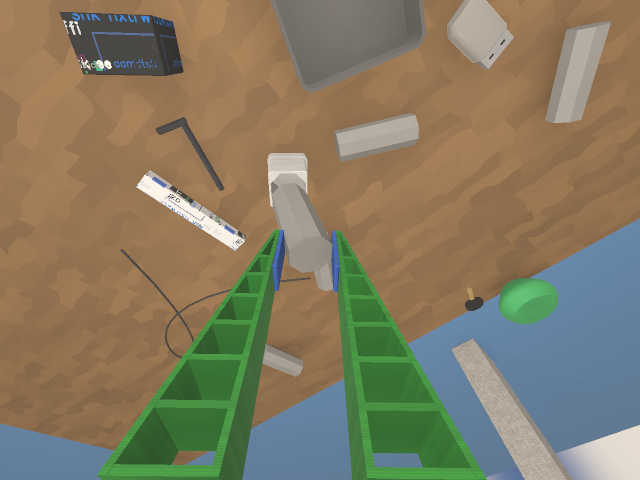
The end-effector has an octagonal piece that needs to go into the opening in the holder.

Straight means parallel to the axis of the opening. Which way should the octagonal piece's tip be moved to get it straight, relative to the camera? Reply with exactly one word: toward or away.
away
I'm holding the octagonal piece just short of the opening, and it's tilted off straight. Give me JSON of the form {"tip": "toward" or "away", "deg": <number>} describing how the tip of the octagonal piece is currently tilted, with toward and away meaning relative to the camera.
{"tip": "toward", "deg": 2}
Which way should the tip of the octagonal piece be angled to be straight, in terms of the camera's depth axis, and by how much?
Away from the camera, 2°
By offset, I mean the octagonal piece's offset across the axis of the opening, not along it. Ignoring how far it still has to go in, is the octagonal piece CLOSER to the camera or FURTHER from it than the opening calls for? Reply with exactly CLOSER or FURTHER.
CLOSER
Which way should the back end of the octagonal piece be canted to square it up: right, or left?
It should be canted left.
